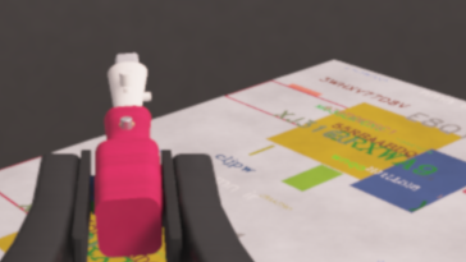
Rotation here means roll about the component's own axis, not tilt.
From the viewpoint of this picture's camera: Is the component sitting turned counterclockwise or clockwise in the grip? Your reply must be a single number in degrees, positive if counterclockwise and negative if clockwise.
5
